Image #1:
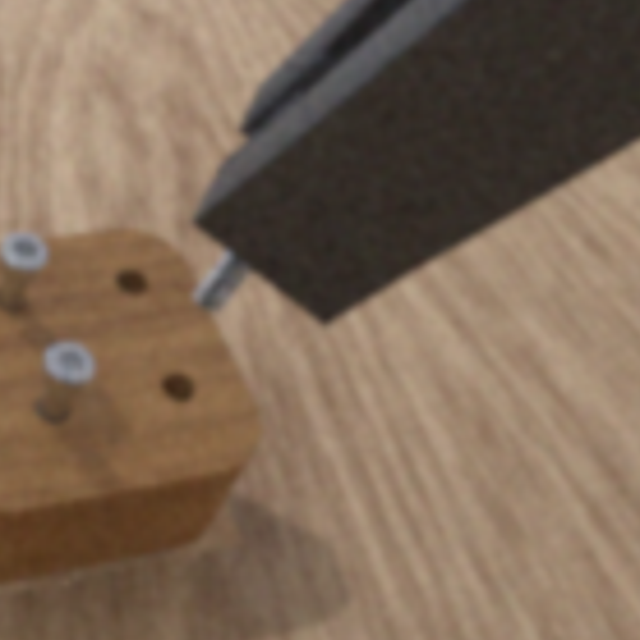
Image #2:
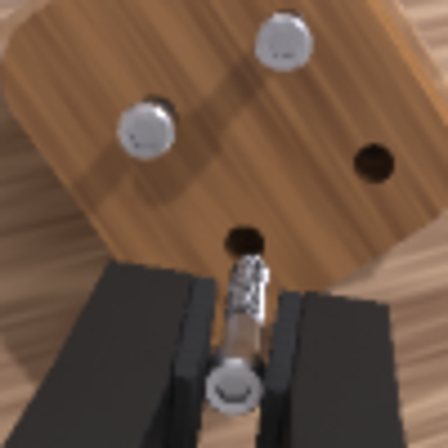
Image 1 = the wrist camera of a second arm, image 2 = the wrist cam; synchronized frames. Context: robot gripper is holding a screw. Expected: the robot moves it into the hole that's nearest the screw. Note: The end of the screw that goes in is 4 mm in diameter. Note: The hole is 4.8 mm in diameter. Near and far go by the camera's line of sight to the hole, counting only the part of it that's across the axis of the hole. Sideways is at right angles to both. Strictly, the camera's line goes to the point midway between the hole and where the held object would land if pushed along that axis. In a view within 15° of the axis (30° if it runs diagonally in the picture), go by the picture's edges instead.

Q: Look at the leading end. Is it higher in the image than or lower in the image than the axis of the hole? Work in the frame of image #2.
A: higher
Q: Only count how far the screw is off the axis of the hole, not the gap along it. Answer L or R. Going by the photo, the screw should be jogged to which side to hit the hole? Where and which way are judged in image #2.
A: L
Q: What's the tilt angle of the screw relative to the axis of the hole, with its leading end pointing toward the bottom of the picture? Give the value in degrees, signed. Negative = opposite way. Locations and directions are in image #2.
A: -8.5
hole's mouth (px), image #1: (178, 387)
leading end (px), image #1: (208, 300)
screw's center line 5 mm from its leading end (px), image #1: (226, 278)
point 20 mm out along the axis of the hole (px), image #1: (223, 296)
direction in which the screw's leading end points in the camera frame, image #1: [-0.37, 0.64, 0.68]
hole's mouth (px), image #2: (244, 245)
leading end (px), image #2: (249, 271)
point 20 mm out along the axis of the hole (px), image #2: (231, 289)
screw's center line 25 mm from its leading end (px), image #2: (235, 372)
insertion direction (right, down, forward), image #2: [-0.06, -0.30, 0.95]
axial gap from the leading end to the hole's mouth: 17 mm
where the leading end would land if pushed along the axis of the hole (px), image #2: (259, 236)
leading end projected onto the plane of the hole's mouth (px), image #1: (173, 374)
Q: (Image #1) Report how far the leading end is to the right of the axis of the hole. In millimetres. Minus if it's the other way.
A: -1
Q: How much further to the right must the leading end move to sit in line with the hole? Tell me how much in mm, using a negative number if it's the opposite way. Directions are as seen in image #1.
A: 1
